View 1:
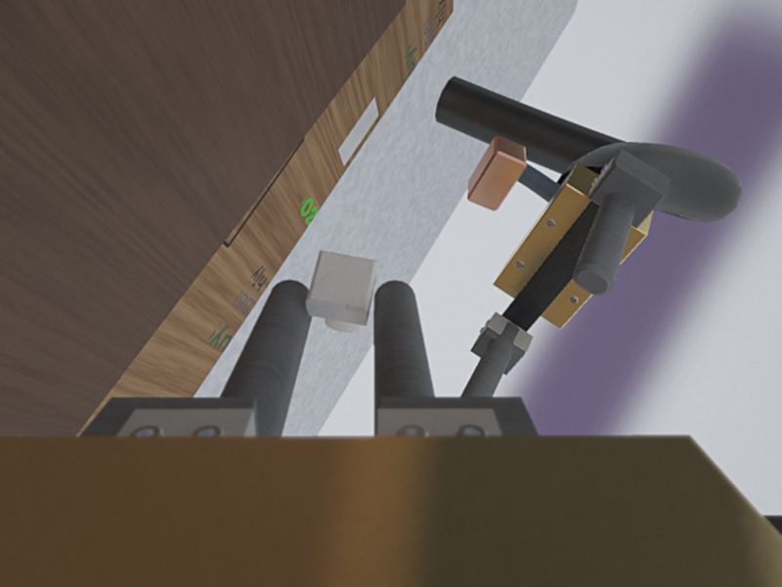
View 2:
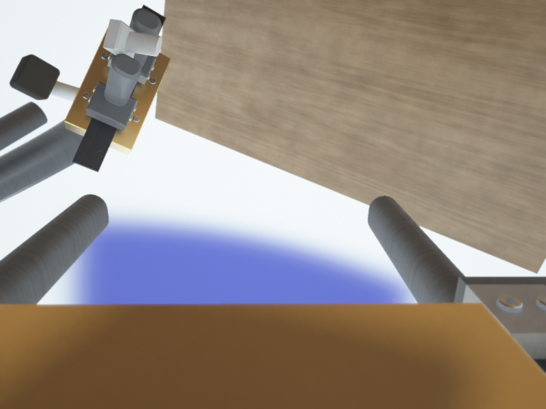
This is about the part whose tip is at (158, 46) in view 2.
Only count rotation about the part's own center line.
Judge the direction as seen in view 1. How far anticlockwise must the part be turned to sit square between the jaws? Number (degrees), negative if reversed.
10
